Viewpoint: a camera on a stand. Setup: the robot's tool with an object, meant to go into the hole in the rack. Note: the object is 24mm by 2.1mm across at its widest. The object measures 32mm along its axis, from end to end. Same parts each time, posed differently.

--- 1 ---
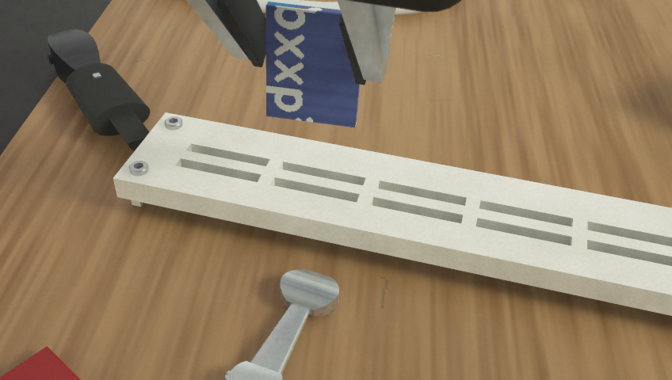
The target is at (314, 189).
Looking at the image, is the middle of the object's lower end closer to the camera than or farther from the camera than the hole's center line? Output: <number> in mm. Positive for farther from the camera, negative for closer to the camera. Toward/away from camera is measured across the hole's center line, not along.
1.4
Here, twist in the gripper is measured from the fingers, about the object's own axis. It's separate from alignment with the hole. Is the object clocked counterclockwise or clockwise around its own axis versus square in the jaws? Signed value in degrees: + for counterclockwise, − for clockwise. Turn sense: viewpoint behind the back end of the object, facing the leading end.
7
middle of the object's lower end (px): (311, 120)
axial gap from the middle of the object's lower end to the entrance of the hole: 23.1 mm

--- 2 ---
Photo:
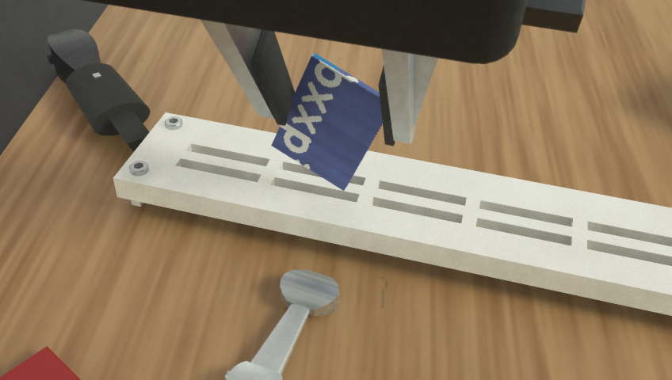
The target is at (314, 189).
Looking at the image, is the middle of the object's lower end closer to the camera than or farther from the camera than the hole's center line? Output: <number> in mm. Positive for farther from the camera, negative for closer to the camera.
0.6
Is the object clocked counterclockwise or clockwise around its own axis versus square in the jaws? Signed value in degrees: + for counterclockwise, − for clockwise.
-8
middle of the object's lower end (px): (308, 166)
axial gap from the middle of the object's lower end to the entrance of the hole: 7.8 mm

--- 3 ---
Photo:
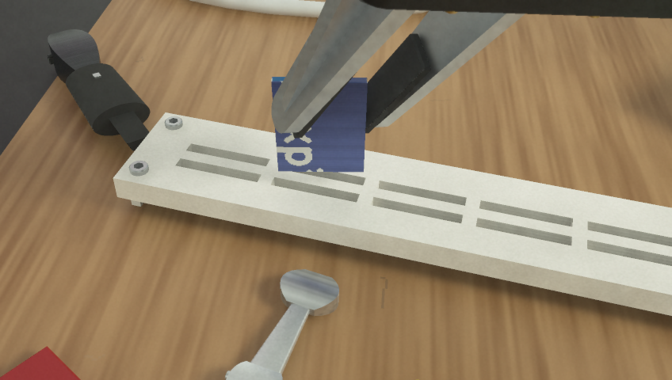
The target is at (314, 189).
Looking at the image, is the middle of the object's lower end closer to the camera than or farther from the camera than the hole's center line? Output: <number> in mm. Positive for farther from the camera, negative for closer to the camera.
1.4
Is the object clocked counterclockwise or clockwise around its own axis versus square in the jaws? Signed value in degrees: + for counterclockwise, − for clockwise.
-26
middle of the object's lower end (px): (321, 169)
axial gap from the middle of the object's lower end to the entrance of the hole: 6.2 mm

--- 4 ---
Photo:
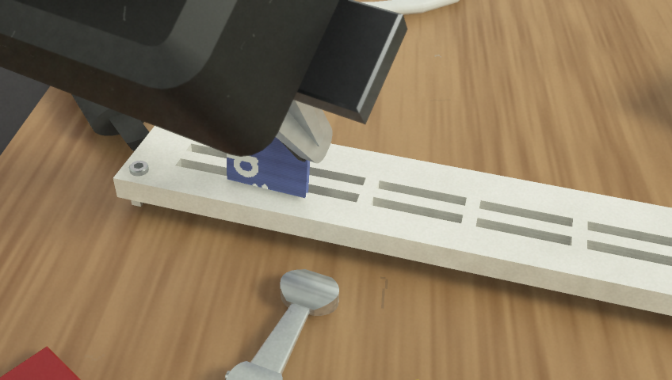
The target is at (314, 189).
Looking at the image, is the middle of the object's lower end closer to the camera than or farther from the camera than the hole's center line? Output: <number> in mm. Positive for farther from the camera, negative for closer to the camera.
0.0
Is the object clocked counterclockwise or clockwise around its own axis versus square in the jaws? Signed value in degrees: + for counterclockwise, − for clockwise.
9
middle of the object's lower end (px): (267, 187)
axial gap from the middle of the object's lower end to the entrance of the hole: 1.1 mm

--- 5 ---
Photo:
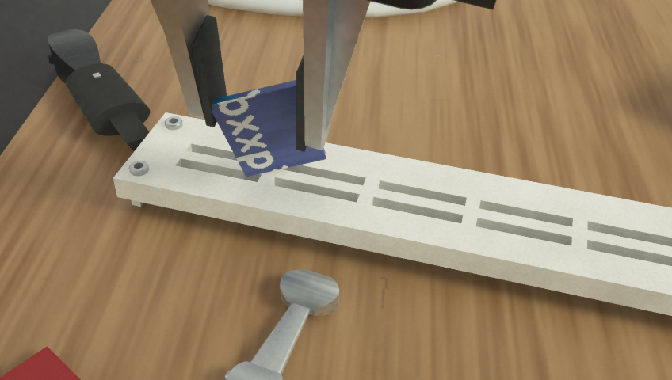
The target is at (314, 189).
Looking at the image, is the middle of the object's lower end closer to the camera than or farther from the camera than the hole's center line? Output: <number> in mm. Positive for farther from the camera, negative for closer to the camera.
6.5
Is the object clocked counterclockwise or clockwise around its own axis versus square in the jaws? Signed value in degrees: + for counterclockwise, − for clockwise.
23
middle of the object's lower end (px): (286, 165)
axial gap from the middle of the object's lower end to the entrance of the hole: 3.5 mm

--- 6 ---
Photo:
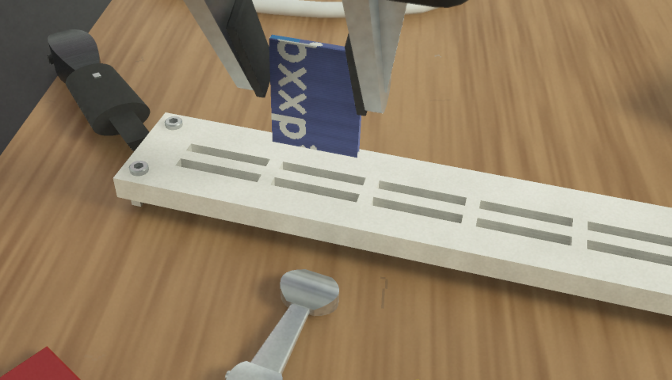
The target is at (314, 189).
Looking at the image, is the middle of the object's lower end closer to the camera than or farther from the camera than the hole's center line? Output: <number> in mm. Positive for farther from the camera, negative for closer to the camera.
0.0
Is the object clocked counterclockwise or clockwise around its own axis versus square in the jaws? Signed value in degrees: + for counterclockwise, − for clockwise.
0
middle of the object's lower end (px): (315, 147)
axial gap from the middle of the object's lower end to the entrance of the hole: 15.0 mm

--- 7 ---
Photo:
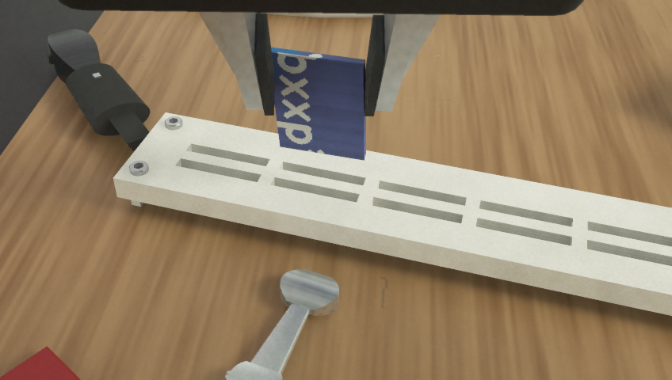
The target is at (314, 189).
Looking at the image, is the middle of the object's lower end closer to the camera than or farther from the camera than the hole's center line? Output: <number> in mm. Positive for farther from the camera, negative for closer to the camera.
0.3
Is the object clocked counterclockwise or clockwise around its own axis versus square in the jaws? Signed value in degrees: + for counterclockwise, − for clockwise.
-16
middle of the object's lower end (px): (322, 151)
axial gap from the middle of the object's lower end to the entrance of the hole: 13.5 mm

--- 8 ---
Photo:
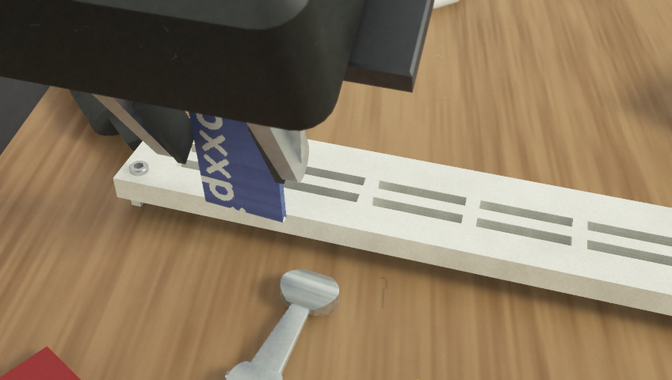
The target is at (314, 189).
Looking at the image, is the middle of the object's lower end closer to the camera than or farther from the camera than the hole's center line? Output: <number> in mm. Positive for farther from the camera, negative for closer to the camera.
-8.8
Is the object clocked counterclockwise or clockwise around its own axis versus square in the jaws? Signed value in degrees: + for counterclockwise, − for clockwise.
-8
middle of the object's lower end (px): (245, 210)
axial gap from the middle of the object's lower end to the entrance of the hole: 0.8 mm
